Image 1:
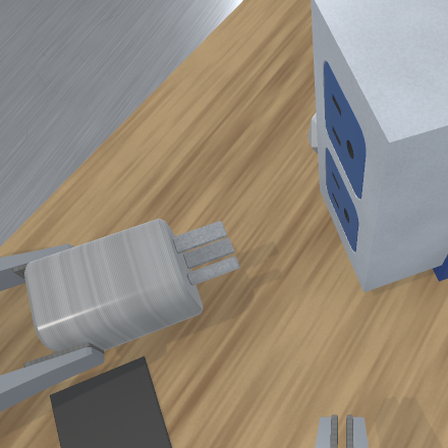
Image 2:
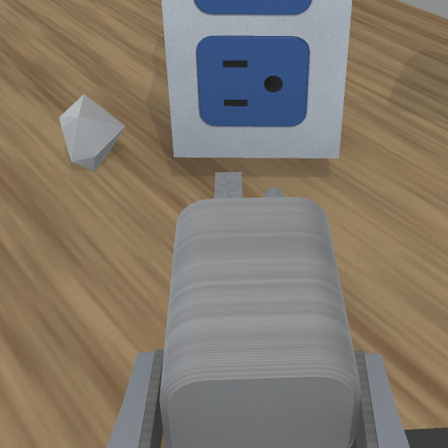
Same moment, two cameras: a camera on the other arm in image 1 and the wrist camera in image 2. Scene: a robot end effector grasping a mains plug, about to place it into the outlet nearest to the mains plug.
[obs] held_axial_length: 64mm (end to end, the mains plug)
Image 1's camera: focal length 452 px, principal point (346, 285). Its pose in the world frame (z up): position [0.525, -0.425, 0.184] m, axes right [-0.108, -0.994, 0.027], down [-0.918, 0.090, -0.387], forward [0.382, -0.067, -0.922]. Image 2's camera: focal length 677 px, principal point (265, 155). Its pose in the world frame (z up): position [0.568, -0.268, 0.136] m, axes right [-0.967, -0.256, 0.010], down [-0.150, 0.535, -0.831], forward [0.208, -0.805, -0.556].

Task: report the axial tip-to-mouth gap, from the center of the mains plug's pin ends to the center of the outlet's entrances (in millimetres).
42 mm

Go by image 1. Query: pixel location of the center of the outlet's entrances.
(340, 202)

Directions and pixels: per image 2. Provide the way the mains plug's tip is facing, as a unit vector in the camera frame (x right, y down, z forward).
[-0.05, -0.55, 0.83]

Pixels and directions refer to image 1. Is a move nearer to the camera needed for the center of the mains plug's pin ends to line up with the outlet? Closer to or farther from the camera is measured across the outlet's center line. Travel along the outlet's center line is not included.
yes

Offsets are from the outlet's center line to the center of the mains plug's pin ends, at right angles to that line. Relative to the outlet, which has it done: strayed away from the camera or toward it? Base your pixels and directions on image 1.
away

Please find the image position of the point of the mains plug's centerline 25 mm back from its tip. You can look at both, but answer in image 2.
(253, 264)

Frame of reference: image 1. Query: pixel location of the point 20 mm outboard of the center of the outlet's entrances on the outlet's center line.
(288, 218)

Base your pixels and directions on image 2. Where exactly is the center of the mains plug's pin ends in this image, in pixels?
(249, 194)

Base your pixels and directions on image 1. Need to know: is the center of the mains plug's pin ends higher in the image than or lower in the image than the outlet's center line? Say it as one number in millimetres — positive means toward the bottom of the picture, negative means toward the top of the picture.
4

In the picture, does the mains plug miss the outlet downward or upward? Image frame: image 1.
It misses downward in the picture.

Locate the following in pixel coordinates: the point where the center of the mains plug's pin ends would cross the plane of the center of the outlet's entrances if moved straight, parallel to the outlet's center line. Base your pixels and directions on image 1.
(340, 214)

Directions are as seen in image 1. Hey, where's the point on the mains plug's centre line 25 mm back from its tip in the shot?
(165, 272)

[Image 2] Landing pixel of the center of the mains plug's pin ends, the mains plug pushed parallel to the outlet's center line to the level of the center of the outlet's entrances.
(252, 108)

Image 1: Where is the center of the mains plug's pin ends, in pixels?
(232, 248)

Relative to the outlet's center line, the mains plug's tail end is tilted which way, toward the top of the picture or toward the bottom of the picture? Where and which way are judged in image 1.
down

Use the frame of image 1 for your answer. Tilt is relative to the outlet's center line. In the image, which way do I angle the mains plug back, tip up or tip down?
Tip down

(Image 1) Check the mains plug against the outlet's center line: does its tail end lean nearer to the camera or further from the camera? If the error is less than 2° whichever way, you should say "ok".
ok

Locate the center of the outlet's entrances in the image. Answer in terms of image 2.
(253, 83)

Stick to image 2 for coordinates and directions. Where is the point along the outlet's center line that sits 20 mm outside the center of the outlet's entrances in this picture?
(252, 119)
